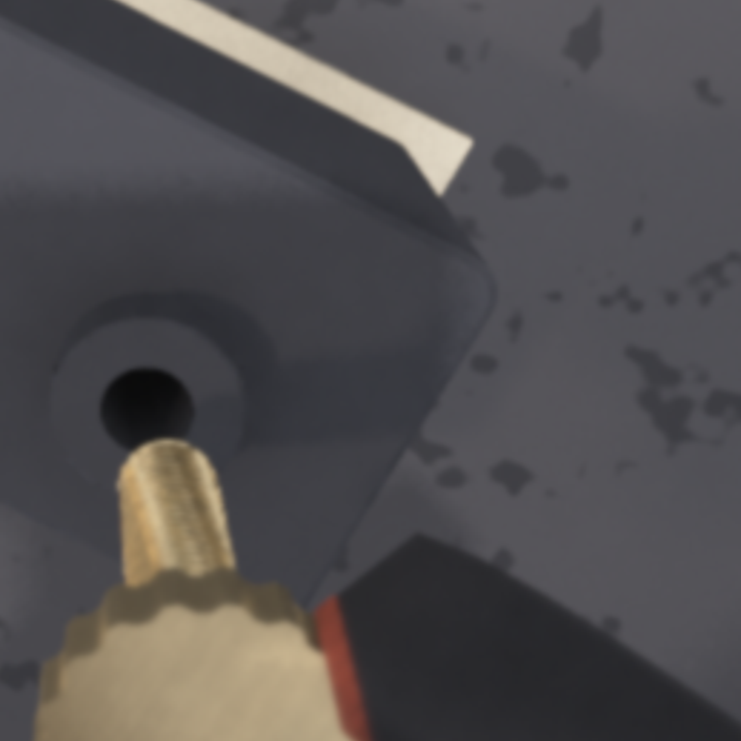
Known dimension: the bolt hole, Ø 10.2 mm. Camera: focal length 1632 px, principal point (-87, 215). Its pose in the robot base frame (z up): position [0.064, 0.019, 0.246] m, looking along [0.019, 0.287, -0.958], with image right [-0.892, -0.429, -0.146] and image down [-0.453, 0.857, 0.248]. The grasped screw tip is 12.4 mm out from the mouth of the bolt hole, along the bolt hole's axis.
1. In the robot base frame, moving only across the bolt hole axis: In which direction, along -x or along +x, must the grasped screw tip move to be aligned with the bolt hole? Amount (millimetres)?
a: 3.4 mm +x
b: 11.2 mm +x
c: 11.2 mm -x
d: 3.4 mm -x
a

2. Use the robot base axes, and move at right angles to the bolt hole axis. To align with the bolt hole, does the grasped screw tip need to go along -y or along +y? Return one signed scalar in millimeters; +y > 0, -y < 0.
-1.7

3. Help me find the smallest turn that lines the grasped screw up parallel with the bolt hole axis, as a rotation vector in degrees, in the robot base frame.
[-4, 1, 0]

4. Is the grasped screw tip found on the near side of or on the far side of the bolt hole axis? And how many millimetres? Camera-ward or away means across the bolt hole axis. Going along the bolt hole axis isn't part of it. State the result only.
3.1 mm to the far side

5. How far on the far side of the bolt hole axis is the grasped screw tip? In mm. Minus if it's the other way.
+3.1

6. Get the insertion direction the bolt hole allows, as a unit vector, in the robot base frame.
[0.00, 0.00, -1.00]

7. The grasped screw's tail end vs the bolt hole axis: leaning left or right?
Right

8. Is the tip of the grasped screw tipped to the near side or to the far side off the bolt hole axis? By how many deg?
3 deg to the far side

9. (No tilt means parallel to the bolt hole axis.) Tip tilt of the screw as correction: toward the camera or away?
As correction, the tip should be tilted 3° toward the camera.

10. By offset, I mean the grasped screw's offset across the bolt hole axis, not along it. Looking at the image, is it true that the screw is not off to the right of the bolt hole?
No

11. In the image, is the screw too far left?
No

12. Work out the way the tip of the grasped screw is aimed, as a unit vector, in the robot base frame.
[0.01, 0.07, -1.00]
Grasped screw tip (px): (167, 484)
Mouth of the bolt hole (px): (146, 411)
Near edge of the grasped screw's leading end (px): (168, 439)
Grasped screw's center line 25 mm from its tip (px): (181, 584)
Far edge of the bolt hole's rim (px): (146, 454)
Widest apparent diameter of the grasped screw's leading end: 95 px
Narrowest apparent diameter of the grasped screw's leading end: 88 px
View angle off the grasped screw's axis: 20 deg
